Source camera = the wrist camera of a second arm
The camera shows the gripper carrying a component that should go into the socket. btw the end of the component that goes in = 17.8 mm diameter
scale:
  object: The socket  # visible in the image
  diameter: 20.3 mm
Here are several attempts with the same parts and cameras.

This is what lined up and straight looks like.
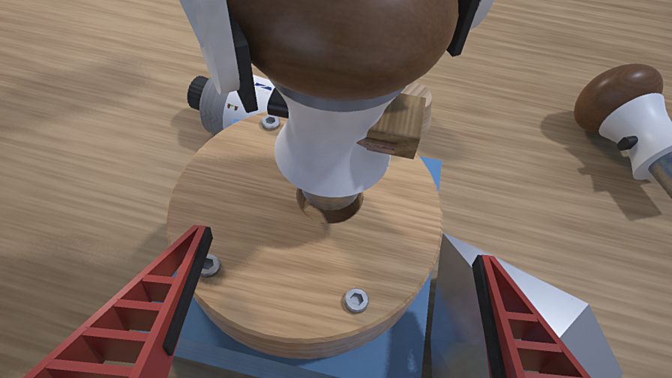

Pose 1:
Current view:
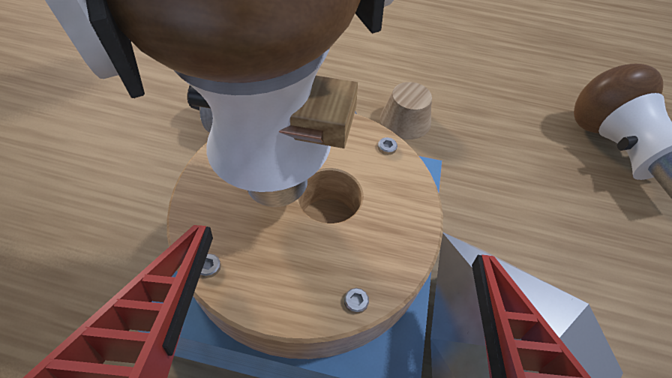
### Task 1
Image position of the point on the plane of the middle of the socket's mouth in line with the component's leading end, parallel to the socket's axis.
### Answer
(279, 200)

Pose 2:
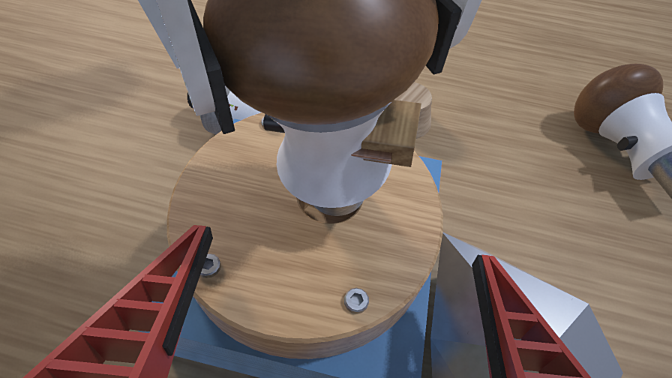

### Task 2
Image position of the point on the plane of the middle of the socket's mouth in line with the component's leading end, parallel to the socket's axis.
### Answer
(337, 196)

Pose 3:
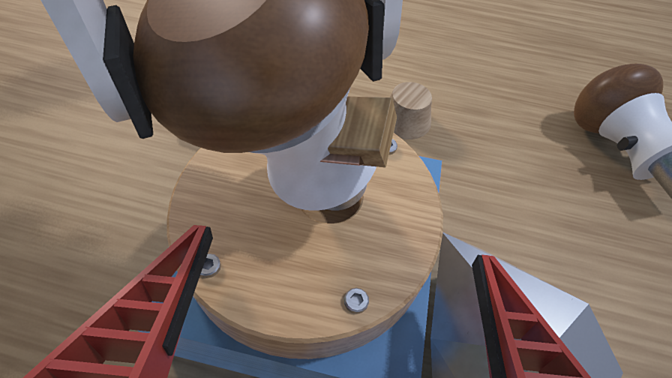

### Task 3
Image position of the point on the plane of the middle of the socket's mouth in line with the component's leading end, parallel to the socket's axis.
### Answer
(338, 194)

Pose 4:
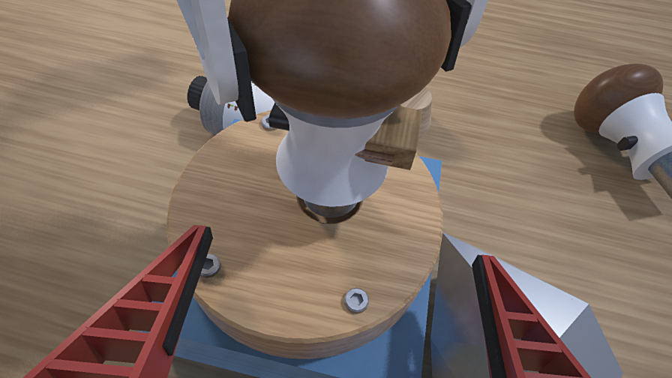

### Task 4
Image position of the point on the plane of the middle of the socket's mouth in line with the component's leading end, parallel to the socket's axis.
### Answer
(330, 194)

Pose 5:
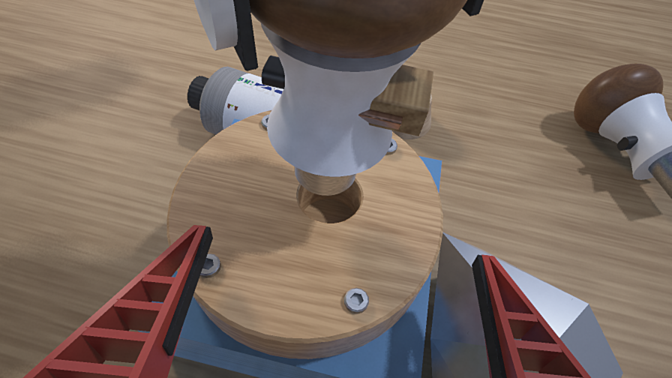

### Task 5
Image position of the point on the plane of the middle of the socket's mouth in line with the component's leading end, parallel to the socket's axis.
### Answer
(324, 196)

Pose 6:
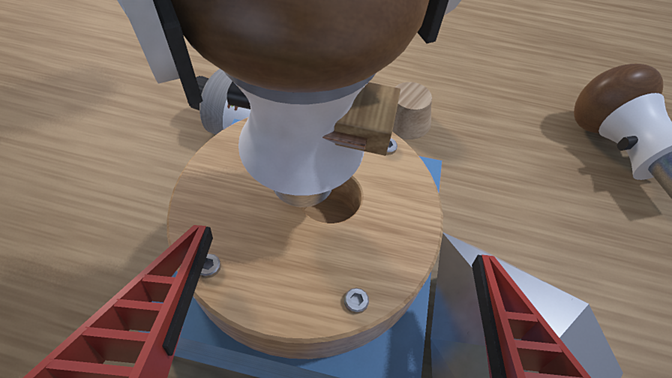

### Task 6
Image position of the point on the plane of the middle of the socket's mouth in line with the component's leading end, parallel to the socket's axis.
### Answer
(303, 202)

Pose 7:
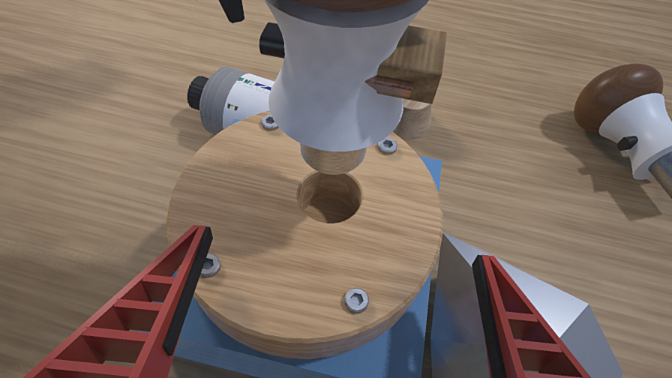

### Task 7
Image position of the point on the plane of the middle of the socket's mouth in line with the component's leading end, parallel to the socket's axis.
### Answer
(330, 194)
